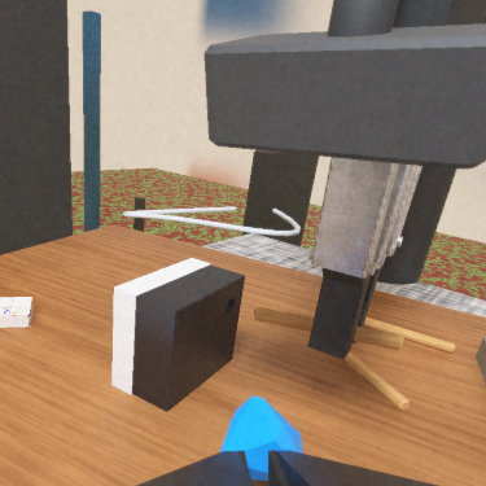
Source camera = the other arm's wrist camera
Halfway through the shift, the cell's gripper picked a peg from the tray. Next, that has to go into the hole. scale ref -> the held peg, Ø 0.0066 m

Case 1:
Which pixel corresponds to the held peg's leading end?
(255, 313)

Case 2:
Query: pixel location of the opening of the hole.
(230, 305)

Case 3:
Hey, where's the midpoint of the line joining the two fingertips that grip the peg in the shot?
(334, 341)

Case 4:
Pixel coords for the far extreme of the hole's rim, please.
(233, 307)

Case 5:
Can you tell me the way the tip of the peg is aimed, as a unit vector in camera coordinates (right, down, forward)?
[-0.86, -0.19, 0.48]

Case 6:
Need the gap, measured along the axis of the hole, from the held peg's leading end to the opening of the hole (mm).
12.8 mm

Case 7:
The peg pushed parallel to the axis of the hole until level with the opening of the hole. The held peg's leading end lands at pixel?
(231, 304)

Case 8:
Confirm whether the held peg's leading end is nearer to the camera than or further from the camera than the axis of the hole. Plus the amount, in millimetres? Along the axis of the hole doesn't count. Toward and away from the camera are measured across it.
Further, 1.5 mm

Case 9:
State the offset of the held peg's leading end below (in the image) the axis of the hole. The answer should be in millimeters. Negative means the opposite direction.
-0.7

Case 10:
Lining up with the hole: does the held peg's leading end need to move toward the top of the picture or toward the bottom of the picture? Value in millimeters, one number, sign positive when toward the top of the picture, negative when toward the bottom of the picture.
-0.7

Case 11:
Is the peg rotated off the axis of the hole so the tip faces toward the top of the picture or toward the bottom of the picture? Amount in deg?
Down, 7°

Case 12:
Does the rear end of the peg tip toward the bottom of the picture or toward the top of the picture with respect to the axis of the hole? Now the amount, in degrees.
Up, 7°
